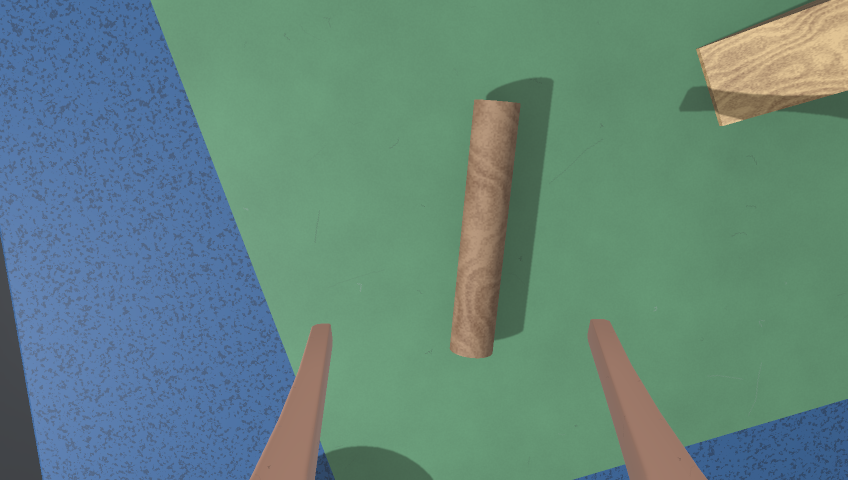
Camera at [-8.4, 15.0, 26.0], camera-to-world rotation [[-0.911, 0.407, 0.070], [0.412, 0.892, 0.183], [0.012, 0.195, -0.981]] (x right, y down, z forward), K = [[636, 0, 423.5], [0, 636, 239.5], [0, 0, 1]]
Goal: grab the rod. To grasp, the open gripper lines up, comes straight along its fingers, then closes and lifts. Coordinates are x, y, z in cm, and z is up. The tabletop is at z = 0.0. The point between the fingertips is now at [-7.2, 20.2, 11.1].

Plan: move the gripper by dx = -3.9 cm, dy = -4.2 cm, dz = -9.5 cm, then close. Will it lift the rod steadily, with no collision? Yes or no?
No

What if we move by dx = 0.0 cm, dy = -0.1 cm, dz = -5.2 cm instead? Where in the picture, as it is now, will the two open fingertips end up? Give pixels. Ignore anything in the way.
[350, 274] and [544, 271]
